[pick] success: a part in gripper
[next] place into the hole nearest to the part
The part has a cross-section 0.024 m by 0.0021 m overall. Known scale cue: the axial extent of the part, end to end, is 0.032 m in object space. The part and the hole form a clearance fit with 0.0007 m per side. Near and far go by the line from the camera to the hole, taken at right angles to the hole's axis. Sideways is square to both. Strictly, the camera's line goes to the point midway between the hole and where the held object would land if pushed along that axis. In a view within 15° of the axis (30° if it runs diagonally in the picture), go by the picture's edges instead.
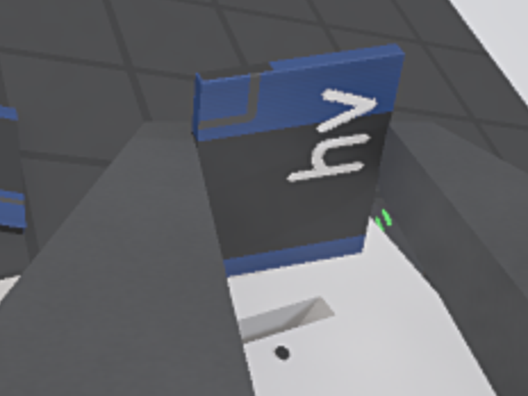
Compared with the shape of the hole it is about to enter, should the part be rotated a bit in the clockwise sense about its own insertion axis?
No
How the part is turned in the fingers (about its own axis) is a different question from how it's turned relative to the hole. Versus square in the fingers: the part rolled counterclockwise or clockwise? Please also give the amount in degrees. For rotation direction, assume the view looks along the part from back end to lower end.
14° counterclockwise
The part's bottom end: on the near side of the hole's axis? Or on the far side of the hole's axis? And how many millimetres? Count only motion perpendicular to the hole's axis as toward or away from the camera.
6.0 mm to the far side
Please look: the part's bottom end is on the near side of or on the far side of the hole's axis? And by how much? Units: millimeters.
6.0 mm to the far side
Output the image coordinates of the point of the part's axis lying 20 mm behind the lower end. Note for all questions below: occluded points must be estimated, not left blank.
[289, 145]
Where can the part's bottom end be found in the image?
[273, 264]
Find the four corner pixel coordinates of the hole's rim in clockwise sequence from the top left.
[178, 337], [320, 295], [336, 315], [193, 360]
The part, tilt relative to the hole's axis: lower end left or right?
right
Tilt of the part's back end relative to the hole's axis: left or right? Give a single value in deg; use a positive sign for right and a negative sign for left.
-17
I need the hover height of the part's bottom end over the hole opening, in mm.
4.7
